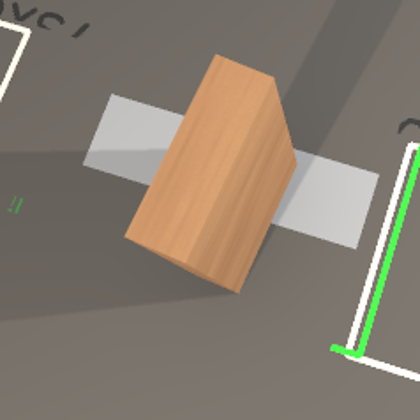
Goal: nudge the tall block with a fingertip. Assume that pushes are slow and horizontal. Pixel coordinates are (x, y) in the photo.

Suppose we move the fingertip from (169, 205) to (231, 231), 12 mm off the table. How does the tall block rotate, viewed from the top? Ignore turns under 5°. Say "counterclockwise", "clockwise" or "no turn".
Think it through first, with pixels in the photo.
In the photo, it goes mostly right.
The center of mass is at (228, 192). Projected to the push's height, it's at (243, 213).
The push's line passes below the center of mass.
Pushing right, below the center of mass, turns it counterclockwise.
Answer: counterclockwise
